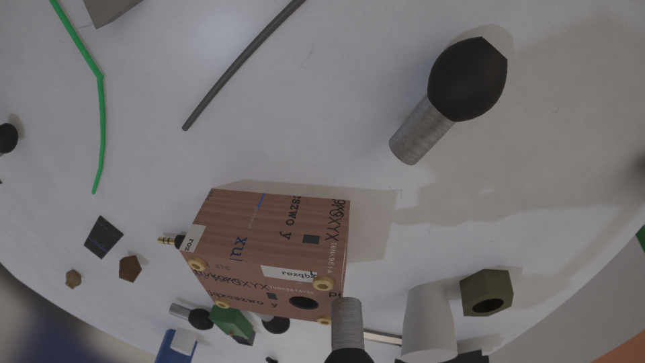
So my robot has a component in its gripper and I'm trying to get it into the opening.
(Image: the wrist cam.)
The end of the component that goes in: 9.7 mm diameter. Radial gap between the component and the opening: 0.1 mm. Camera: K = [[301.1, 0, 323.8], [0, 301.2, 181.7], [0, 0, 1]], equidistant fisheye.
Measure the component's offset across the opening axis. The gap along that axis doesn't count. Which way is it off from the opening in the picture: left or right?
Right
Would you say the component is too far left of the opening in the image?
No
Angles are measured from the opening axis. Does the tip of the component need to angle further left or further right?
Further right
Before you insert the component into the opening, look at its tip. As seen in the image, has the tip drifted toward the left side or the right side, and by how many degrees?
The left side, 8 degrees
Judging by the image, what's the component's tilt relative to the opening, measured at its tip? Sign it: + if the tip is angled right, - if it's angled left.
-8°
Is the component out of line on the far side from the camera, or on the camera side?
On the camera side, 11.7 mm.
